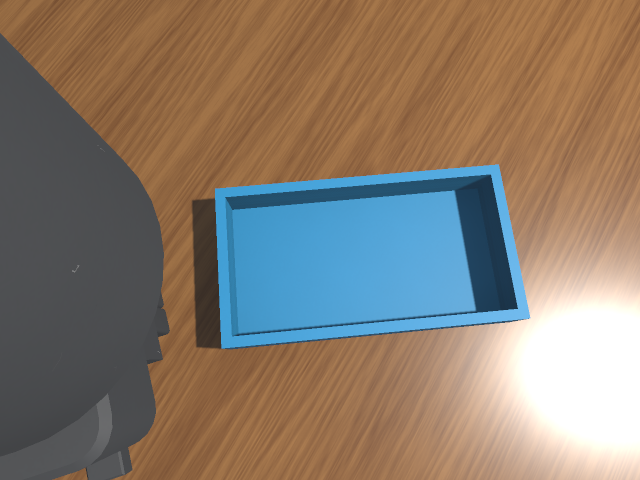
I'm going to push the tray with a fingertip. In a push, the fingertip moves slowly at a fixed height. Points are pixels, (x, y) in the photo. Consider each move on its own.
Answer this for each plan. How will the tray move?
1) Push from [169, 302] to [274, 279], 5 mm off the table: It slides along with almost no turn.
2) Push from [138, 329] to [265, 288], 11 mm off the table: It slides along with almost no turn.
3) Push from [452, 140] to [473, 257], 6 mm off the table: It slides, and turns clockwise by about 30° (seen from above).
